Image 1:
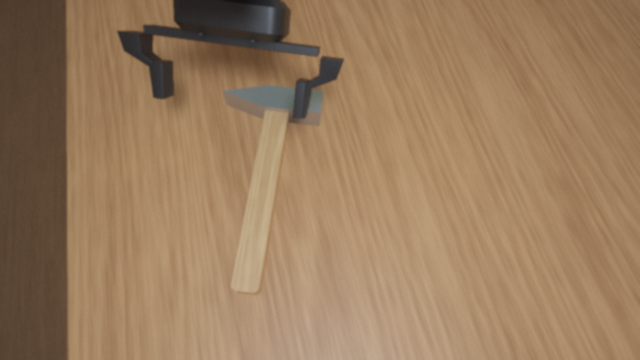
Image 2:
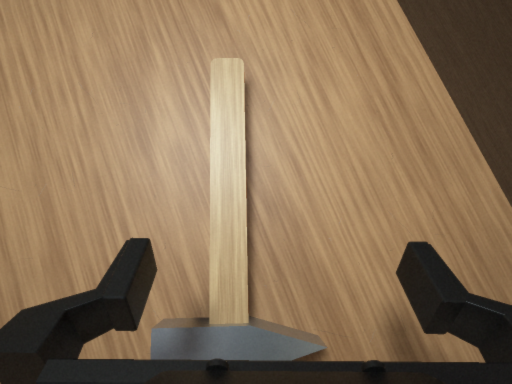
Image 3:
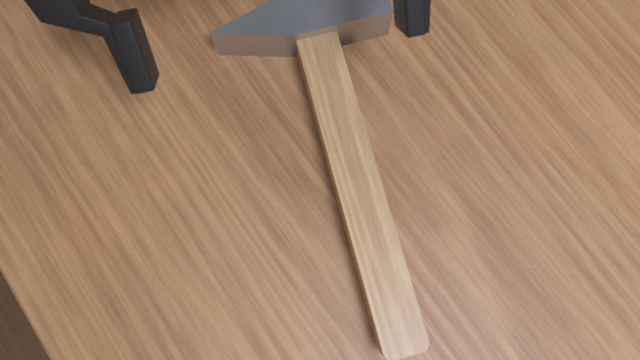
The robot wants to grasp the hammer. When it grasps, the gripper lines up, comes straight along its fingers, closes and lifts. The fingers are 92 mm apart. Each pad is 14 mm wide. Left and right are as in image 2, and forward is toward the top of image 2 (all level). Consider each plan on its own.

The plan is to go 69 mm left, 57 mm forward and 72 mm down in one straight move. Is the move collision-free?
No.

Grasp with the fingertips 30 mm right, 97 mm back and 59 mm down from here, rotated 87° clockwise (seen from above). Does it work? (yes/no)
no

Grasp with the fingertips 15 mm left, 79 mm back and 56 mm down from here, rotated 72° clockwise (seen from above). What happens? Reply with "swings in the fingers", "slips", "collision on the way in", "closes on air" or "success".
collision on the way in
